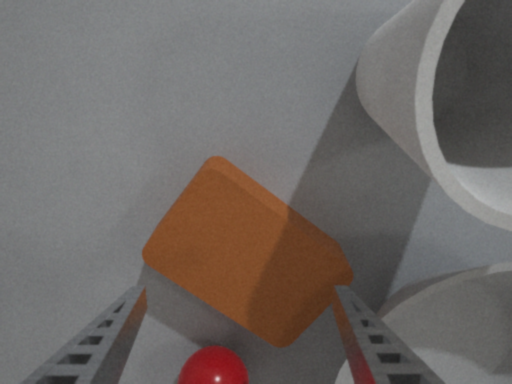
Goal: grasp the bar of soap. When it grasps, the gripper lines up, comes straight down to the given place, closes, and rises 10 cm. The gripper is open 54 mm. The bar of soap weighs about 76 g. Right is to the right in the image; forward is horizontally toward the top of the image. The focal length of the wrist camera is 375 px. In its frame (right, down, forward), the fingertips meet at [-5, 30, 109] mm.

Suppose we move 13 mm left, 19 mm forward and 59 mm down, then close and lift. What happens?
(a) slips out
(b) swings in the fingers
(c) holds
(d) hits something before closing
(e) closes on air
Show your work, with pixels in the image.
Open fingertips: [148, 178] and [276, 178]
Their height above the table: 11 mm
Way in: clear.
The fingers overlap it by 12 mm from their tips.
They meet a corner or a slope.
That's too steep for friction to hold.
Answer: a

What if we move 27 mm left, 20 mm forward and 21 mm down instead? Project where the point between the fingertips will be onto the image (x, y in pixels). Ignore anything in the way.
[156, 208]

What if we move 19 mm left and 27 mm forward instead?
[169, 209]

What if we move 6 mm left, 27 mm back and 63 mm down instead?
[233, 268]

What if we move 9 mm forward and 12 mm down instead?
[240, 248]
